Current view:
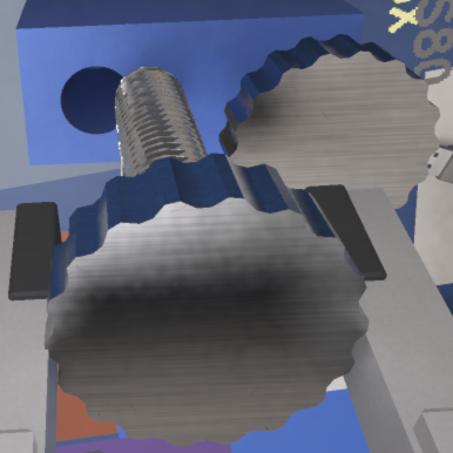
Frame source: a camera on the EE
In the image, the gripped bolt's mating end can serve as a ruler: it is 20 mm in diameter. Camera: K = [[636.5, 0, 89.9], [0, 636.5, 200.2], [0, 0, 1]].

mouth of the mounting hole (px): x=96, y=101
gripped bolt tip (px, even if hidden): x=148, y=98
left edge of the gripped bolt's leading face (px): x=117, y=103
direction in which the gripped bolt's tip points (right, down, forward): [0.00, -0.50, 0.87]
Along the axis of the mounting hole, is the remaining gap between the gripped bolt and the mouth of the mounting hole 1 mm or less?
yes
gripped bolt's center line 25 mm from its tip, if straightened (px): x=157, y=134
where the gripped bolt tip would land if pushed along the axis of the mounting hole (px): x=148, y=98
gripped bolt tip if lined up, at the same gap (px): x=96, y=101
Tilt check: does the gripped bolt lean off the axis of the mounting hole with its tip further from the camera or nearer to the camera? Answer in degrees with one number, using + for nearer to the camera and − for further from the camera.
0
